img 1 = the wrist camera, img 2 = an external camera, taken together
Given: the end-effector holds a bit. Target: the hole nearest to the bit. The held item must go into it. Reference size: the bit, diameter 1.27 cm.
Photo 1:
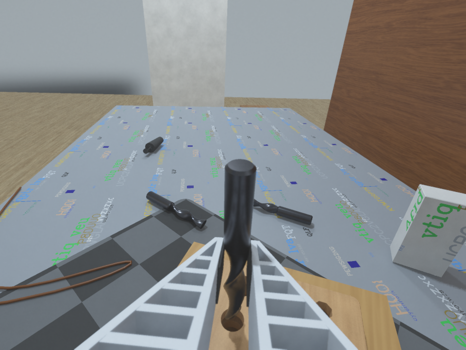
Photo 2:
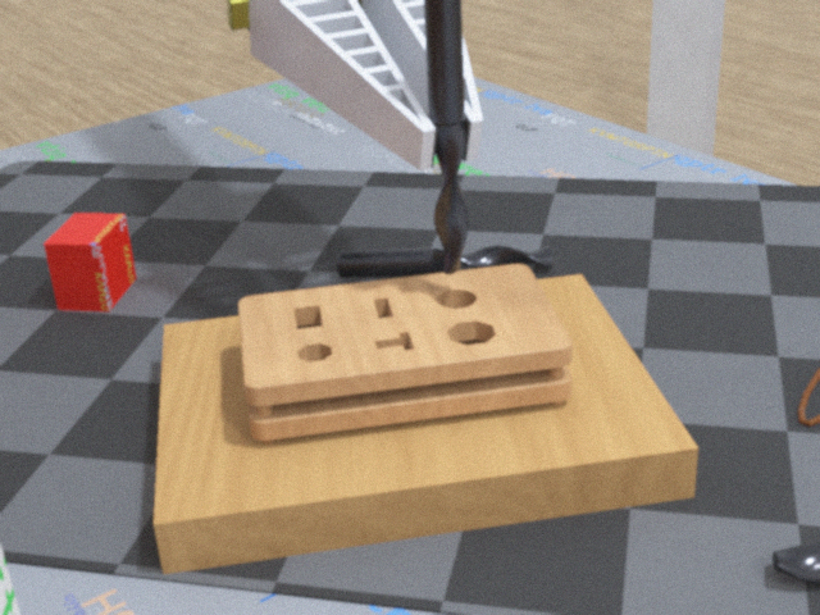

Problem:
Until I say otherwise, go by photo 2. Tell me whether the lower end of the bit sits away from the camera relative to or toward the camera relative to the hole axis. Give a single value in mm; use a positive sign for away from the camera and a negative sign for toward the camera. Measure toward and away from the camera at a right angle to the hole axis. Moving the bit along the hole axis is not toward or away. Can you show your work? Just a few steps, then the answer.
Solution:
Photo 2: lower end at (452, 268), hole at (456, 298)
Photo 1: lower end at (233, 311), hole at (232, 319)
Let g be the gap along the axis, d the offset away from photo 2's camera, and s the offset to the right in photo 2
s ≈ -1.0 mm
In photo 2 it looks 11.3 mm out along the axis: 0.88 g + 0.47 d = 11.3
In photo 1 it looks 4.0 mm out along the axis: 0.51 g - 0.79 d + 0.34 s = 4.0
Solving: g = 11.7 mm, d = 2.1 mm
Answer: +2.1
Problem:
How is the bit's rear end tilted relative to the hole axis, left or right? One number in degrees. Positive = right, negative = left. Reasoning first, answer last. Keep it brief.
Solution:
Lower end at (452, 268)
50 mm back along its center line: (447, 136)
If it were straight, that would be at (448, 138)
The difference has a component of 0.2 px left
At about 2.89 px/mm, that's 0.2 / 2.89 = 0.1 mm
Its rear end leans asin(0.1 / 50) = 0° that way
Answer: 0
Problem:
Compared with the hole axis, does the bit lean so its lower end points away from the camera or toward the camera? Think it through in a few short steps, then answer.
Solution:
If it were straight, the bit would be seen about 64° from end-on
It's seen about 66° from end-on
Its rear end leans 66 - 64 = 2° away from the camera, so its lower end points toward the camera
Answer: toward
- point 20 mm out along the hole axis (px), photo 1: (234, 299)
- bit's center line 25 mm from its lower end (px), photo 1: (234, 285)
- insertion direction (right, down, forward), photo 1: [-0.05, 0.88, 0.47]
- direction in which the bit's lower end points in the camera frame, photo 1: [-0.03, 0.86, 0.50]
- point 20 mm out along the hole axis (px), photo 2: (455, 250)
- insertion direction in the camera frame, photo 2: [0.05, 0.88, 0.47]
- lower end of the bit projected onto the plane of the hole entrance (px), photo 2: (454, 296)
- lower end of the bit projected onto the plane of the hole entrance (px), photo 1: (232, 323)
